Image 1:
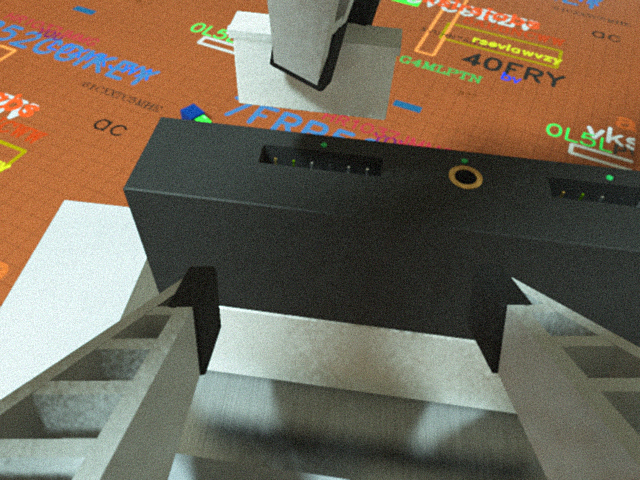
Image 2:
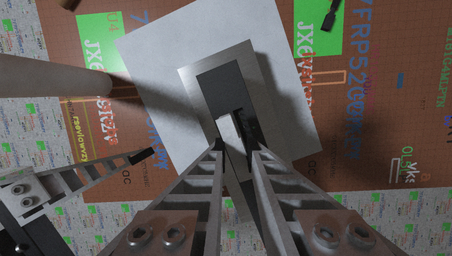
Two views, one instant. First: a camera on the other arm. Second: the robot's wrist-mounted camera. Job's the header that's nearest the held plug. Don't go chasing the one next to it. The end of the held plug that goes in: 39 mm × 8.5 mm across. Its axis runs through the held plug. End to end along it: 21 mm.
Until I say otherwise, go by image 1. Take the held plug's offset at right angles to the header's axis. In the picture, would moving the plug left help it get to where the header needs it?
No
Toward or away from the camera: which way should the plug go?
Away from the camera
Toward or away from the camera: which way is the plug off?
Toward the camera
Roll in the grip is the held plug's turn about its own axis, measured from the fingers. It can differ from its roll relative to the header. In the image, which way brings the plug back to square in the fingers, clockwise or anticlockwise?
clockwise
